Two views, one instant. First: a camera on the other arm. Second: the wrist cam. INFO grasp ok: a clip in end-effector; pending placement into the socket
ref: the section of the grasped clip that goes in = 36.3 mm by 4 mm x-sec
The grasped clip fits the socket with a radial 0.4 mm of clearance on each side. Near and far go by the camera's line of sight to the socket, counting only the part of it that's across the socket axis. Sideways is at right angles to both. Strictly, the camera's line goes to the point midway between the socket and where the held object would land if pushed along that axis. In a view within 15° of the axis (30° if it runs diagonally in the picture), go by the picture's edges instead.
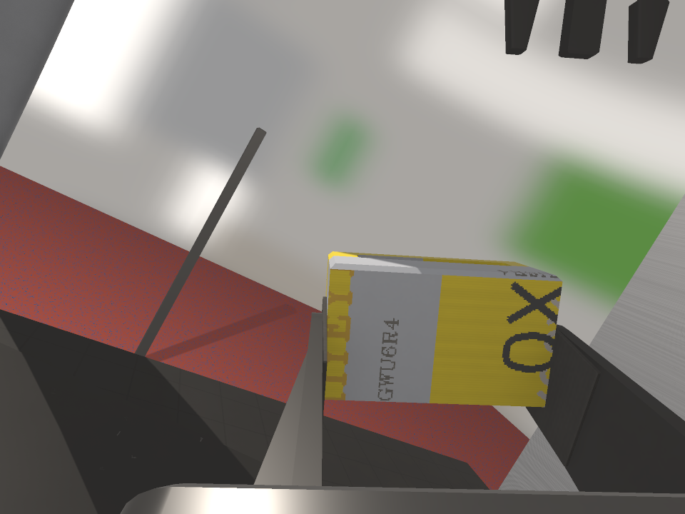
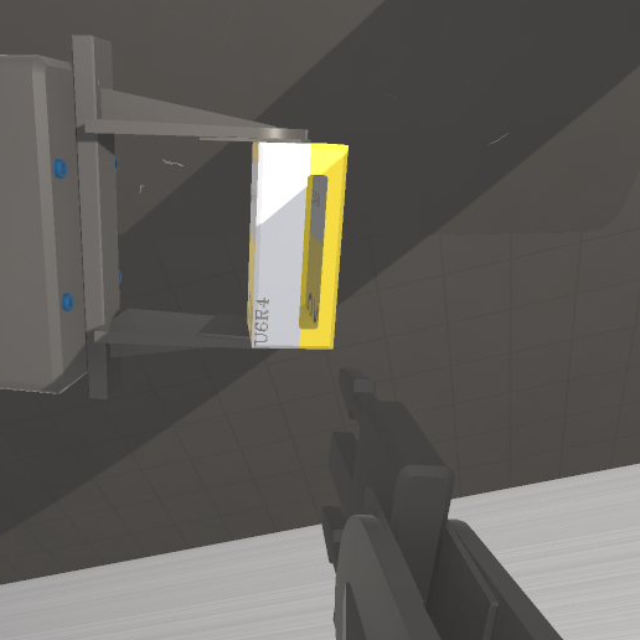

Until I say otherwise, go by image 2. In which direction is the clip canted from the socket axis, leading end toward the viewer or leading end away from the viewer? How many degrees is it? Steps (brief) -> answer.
Leading end at x=340, y=448
20 mm back along its center line: x=359, y=497
If it were straight, that would be at x=359, y=497
The difference has a component of 0.1 px away from the viewer
At about 5.29 px/mm, that's 0.1 / 5.29 = 0.0 mm
Its tail end leans asin(0.0 / 20) = 0° that way
Final answer: 0°

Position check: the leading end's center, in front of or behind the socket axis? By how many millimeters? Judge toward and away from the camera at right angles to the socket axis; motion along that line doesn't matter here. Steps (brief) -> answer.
Image 2: leading end at x=340, y=448, socket at x=312, y=254
Image 1: leading end at x=578, y=56, socket at x=433, y=260
Let g be the gap along the axis, d the offset away from image 2's camera, and s the offset to the right in image 2
s ≈ -14.4 mm
In image 2 it looks 31.7 mm out along the axis: 0.2 g + 0.96 d + 0.19 s = 31.7
In image 1 it looks 50.0 mm out along the axis: 0.99 g + 0.1 d + 0.09 s = 50.0
Solving: g = 49.2 mm, d = 25.6 mm
Final answer: 25.6 mm behind

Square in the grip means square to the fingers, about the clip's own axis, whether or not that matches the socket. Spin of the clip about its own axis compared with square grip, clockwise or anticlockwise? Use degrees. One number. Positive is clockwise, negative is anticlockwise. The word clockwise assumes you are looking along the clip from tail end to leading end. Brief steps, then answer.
Across its leading end, its midline runs from x=329, y=447 to x=350, y=448
Square in the fingers, that would run from x=329, y=447 to x=350, y=448
So it's rolled about 0°
Final answer: 0

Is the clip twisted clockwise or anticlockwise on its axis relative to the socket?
clockwise
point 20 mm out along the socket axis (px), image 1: x=441, y=176
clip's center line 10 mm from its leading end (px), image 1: x=584, y=9
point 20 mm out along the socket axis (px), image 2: x=324, y=269
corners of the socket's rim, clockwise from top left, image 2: x=307, y=174, x=328, y=175, x=317, y=329, x=298, y=329
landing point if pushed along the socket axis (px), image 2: x=308, y=370
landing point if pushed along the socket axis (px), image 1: x=549, y=266
